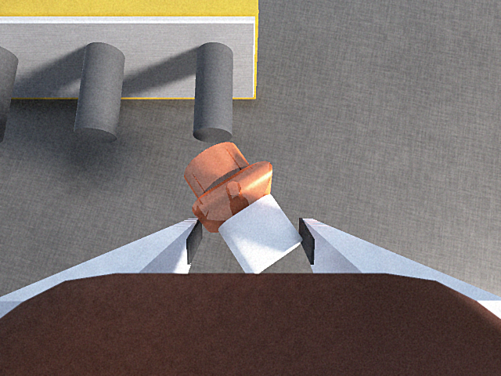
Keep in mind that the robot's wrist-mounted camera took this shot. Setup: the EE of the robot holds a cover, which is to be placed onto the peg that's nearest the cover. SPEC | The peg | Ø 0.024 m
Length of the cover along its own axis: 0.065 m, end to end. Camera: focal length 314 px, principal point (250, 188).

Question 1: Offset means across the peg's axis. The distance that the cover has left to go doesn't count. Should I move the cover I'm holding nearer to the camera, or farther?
I should move it farther.

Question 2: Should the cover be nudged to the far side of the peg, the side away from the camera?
Yes

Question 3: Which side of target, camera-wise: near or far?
Near.

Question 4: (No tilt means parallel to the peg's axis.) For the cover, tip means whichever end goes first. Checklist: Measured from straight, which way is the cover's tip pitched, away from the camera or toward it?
The tip is pitched 11° away from the camera.

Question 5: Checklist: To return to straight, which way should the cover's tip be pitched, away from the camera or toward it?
The tip should be pitched 11° toward the camera.

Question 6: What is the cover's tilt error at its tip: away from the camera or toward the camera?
The tip is off by 11° away from the camera.

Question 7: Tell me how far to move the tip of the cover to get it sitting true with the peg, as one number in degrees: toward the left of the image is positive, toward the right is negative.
-32°

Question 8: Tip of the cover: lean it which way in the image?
Right

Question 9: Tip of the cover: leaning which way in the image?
Left
